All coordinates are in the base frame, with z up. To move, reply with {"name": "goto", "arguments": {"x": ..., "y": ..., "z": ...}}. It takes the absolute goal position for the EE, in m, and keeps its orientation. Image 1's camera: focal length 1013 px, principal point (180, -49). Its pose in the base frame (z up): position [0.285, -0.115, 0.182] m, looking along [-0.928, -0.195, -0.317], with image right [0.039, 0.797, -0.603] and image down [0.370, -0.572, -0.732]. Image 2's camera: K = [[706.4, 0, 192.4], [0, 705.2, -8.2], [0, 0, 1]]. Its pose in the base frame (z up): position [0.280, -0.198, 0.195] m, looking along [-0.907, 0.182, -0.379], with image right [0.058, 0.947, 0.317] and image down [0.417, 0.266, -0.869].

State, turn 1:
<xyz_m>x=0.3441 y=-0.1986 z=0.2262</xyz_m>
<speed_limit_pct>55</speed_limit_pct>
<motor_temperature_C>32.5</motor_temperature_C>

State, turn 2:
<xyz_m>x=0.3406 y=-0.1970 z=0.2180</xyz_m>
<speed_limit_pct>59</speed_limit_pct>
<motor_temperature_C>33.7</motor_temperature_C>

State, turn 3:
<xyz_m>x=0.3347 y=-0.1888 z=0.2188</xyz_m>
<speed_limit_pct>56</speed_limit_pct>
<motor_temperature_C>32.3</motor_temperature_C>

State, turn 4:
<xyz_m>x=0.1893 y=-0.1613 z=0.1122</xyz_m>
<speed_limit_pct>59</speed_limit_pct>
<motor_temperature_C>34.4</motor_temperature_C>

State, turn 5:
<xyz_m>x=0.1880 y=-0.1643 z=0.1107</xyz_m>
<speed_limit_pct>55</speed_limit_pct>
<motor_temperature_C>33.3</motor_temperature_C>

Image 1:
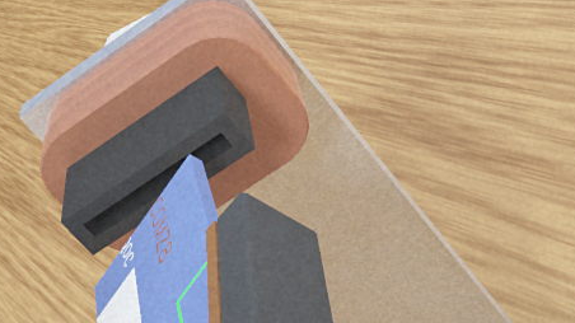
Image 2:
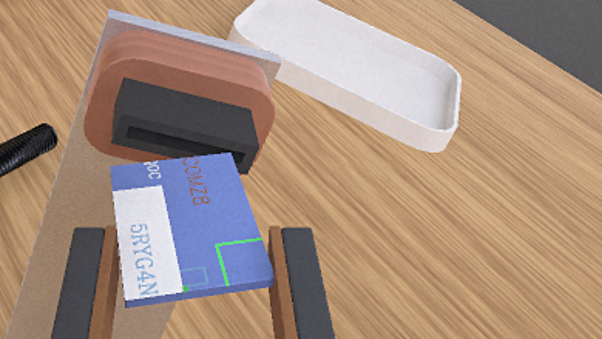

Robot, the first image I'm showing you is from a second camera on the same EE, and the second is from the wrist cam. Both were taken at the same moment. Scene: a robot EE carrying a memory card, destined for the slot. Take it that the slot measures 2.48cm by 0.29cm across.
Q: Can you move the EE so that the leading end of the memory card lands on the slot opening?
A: {"name": "goto", "arguments": {"x": 0.1832, "y": -0.1614, "z": 0.1122}}

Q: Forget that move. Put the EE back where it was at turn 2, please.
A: {"name": "goto", "arguments": {"x": 0.3406, "y": -0.1970, "z": 0.2180}}
